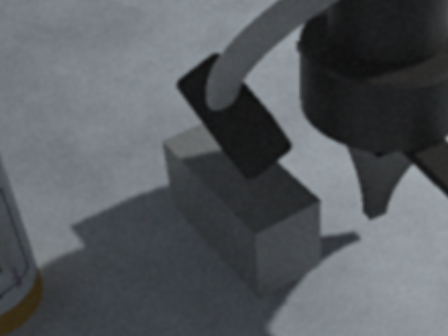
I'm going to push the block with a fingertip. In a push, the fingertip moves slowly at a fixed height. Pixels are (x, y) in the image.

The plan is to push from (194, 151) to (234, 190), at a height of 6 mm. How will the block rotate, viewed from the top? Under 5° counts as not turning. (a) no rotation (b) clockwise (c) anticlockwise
b
